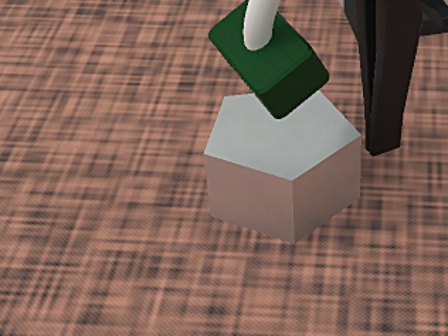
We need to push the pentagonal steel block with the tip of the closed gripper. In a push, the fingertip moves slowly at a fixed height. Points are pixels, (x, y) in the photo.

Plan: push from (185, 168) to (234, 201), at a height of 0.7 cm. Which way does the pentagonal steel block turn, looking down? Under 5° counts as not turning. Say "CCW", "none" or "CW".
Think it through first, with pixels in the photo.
In the photo, it goes mostly right.
The center of mass is at (281, 160). Projected to the push's height, it's at (282, 181).
The push's line passes below the center of mass.
Pushing right, below the center of mass, turns it counterclockwise.
Answer: CCW
